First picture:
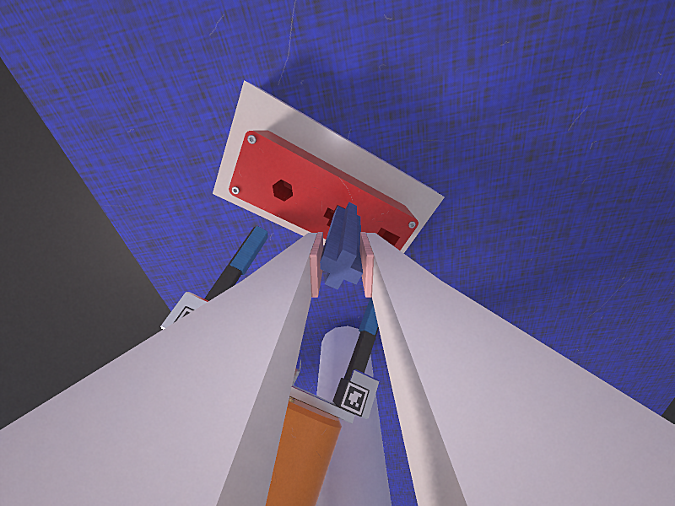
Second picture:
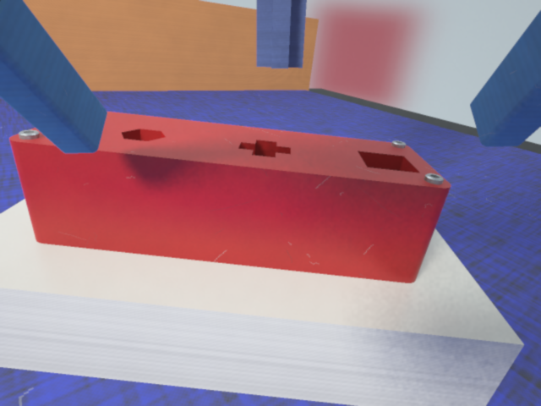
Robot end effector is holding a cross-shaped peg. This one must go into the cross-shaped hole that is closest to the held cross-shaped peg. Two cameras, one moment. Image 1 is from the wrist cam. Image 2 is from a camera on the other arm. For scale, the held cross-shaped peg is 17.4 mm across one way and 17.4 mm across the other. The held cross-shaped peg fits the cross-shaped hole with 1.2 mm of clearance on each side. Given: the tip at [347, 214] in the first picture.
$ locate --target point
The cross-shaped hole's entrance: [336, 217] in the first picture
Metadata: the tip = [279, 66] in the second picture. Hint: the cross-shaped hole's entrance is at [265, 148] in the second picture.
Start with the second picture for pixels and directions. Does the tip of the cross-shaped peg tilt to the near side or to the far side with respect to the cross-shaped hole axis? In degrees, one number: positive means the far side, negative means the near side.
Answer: -1
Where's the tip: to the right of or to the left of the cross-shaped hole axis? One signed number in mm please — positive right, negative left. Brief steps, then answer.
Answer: Tip at [279, 66], cross-shaped hole at [265, 148]
Gap along the axis ≈ 28.3 mm
Pushed straight in, it lands at [272, 138]
Its miss has a component of 5.8 px right
Scale that way ≈ 2.48 px/mm
Offset = 5.8 / 2.48 = 2.3 mm
So: 2.3
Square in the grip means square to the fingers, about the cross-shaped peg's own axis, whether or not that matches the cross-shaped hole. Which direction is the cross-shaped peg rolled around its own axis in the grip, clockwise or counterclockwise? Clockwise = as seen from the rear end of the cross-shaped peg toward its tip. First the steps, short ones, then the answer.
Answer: Across its tip, its midline runs from [256, 66] to [301, 67]
Square in the fingers, that would run from [258, 66] to [299, 66]
So it's rolled about 25° clockwise
So: clockwise
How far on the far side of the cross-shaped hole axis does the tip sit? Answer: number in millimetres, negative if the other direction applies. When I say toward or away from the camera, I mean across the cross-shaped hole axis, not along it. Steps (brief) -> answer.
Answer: The second picture: tip at [279, 66], cross-shaped hole at [265, 148]
The first picture: tip at [347, 214], cross-shaped hole at [336, 217]
Let g be the gap along the axis, d the offset away from the second picture's camera, and s the offset to the right in the second picture
s ≈ 2.3 mm
In the second picture it looks 31.2 mm out along the axis: 0.95 g + 0.3 d = 31.2
In the first picture it looks -2.1 mm out along the axis: 0.33 g - 0.87 d + 0.37 s = -2.1
Solving: g = 28.4 mm, d = 14.2 mm
So: 14.2
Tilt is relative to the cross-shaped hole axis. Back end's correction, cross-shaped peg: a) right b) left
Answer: a
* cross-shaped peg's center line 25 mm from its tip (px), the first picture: [345, 226]
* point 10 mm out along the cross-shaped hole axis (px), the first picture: [336, 221]
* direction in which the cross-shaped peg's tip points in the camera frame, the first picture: [0.06, -0.42, 0.90]
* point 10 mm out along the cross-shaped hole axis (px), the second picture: [267, 122]
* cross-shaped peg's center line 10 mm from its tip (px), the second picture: [280, 37]
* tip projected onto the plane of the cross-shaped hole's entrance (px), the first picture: [346, 203]
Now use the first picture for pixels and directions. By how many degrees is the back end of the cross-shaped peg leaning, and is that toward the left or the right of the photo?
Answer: 3°, toward the left.
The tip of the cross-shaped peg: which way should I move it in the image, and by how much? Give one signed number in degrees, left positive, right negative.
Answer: 3°
